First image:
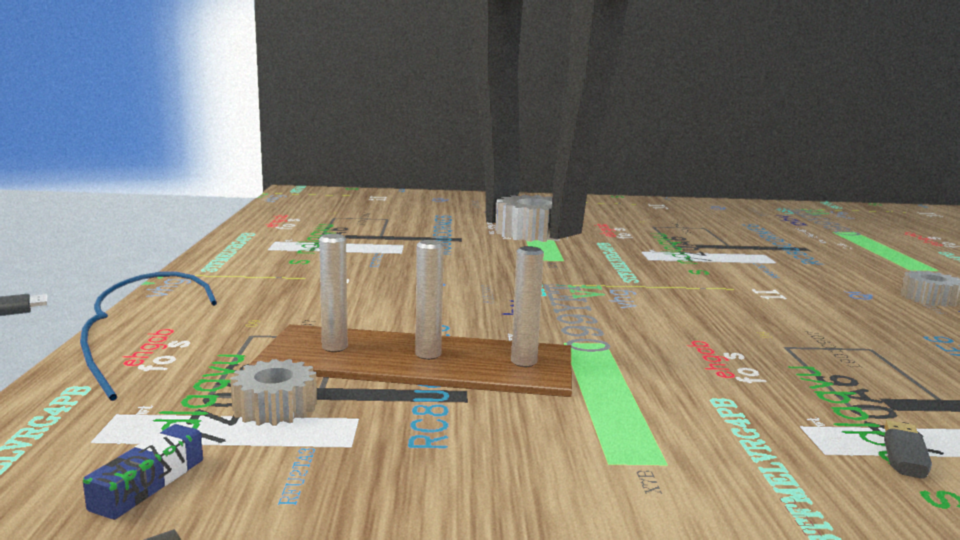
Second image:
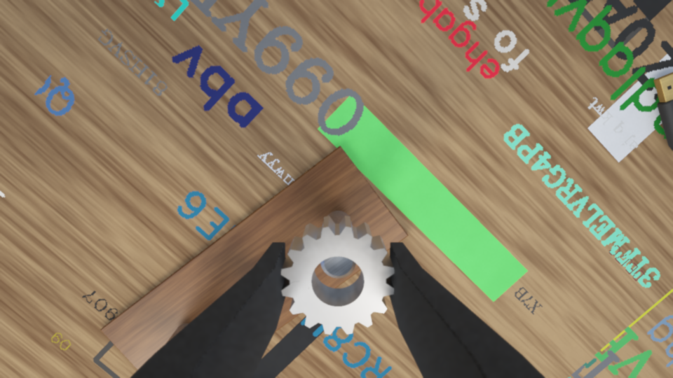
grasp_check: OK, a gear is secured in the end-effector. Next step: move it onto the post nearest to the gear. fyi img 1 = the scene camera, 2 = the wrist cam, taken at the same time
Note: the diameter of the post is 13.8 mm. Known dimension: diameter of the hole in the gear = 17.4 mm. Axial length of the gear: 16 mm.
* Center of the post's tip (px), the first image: (530,248)
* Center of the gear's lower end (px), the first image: (532,232)
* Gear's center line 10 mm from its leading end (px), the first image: (534,213)
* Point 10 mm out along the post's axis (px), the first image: (531,229)
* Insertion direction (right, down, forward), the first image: [-0.04, 0.96, 0.28]
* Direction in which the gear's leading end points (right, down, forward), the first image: [-0.04, 0.96, 0.28]
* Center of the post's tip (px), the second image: (338,262)
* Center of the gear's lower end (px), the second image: (337,265)
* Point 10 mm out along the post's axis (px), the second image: (338,271)
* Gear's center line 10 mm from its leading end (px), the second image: (337,275)
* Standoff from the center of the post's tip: 8.0 mm
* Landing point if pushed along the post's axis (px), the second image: (337,258)
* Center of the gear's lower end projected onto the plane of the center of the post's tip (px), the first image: (532,248)

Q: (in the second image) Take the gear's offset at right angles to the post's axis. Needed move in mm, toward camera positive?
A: -1.5 mm

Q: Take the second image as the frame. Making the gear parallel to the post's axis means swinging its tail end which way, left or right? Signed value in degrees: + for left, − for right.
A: 0.0

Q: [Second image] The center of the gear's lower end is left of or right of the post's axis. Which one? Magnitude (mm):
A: 0.2 mm left

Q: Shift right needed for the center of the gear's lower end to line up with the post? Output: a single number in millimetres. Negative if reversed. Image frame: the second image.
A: 0.2
